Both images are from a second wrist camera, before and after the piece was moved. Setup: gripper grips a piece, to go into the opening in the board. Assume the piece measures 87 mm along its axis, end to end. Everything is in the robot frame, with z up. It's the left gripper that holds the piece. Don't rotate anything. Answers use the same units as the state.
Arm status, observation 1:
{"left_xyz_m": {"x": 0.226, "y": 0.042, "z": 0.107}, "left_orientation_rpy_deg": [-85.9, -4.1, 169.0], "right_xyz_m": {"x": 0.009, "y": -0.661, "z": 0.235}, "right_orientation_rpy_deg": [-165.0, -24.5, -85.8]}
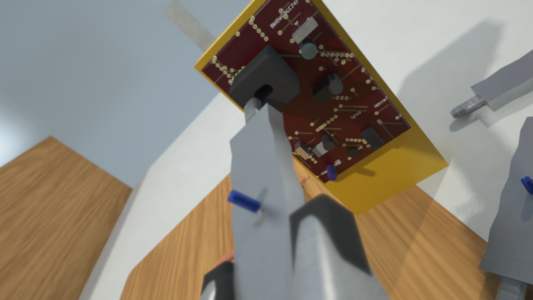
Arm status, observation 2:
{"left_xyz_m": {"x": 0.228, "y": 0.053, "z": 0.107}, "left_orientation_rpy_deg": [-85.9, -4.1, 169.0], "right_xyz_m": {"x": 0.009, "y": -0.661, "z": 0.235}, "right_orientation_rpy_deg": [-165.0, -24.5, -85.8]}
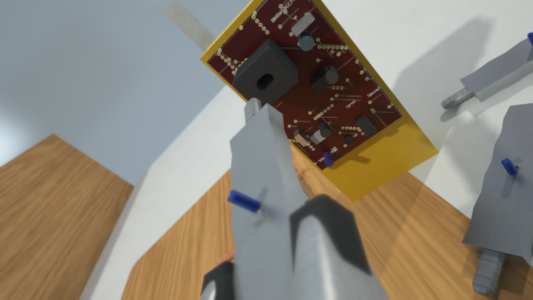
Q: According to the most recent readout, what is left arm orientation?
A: [-85.9, -4.1, 169.0]
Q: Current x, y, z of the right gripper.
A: {"x": 0.009, "y": -0.661, "z": 0.235}
